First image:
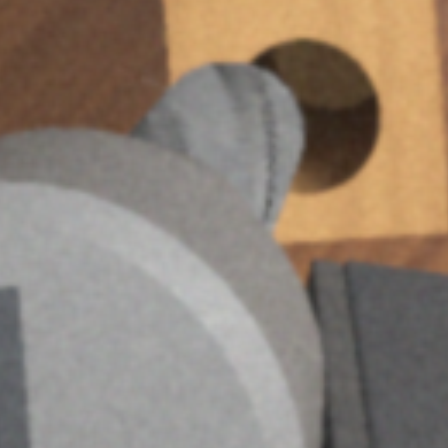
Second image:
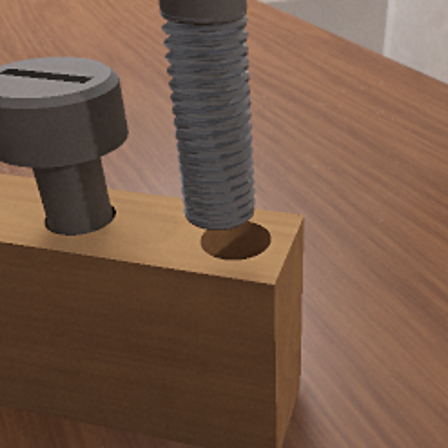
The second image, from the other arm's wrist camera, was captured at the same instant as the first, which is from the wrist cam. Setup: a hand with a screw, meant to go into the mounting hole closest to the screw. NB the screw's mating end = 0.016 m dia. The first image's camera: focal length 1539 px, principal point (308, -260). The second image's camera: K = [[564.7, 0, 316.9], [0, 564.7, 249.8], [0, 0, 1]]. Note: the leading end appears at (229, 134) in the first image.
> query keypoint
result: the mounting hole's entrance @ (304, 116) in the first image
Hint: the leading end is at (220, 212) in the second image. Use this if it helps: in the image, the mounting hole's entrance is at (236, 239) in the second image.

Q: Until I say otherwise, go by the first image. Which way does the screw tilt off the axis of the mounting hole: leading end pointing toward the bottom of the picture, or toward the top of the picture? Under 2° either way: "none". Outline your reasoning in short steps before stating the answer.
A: Leading end at (229, 134)
50 mm back along its center line: (138, 277)
If it were straight, that would be at (138, 277)
The difference has a component of 0.2 px toward the top of the picture
At about 14.03 px/mm, that's 0.2 / 14.03 = 0.0 mm
Its tail end leans asin(0.0 / 50) = 0° that way
=> none

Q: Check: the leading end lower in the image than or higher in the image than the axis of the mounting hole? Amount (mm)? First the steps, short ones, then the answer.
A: Leading end at (229, 134), mounting hole at (304, 116)
Gap along the axis ≈ 11.6 mm
Pushed straight in, it lands at (242, 113)
Its miss has a component of 2.4 px toward the top of the picture
Scale that way ≈ 9.02 px/mm
Offset = 2.4 / 9.02 = 0.3 mm
=> higher, 0.3 mm
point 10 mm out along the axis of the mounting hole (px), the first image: (296, 134)
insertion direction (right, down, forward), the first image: [0.08, 0.05, 1.00]
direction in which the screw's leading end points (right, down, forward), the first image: [0.08, 0.05, 1.00]
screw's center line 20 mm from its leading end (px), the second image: (213, 129)
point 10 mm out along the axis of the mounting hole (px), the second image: (233, 204)
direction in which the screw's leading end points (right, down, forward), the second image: [-0.03, 0.81, 0.58]
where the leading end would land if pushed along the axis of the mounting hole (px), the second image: (223, 254)

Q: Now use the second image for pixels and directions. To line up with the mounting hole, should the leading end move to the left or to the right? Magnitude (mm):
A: right, 3.2 mm

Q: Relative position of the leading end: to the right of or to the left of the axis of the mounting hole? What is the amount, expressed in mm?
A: left, 3.2 mm
